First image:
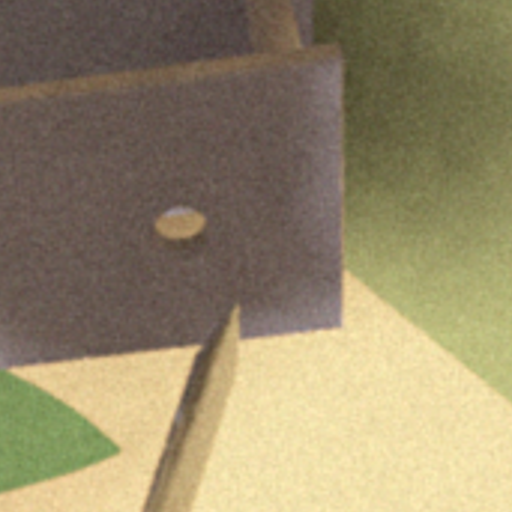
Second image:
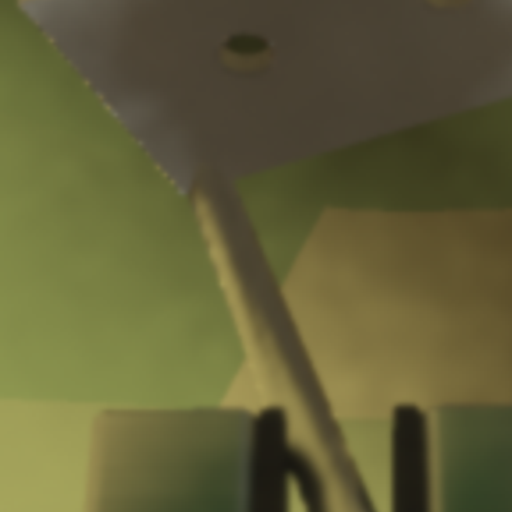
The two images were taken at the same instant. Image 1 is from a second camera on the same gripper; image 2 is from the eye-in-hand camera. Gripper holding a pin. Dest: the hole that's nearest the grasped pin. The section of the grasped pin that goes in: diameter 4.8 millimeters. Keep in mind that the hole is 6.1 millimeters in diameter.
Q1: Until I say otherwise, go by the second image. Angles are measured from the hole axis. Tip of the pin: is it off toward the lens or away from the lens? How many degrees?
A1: Away from the lens, 27°

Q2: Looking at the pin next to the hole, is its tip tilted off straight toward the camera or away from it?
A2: Its tip is tilted off away from the camera.

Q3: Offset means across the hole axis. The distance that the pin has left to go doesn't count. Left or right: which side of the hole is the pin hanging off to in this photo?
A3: left

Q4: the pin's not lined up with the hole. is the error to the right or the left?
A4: to the left

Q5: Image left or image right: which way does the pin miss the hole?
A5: Image left

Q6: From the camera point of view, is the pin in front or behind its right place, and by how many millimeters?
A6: Behind, 2.5 mm

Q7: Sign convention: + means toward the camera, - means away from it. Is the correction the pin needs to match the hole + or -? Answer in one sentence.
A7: The correction is +.

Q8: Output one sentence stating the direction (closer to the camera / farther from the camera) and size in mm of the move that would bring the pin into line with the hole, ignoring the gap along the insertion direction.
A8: Move it 2.5 mm closer to the camera.

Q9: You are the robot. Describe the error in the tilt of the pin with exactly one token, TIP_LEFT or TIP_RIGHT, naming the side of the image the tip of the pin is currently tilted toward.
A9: TIP_LEFT

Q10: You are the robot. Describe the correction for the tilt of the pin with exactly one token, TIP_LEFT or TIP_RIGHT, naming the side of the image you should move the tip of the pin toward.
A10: TIP_RIGHT
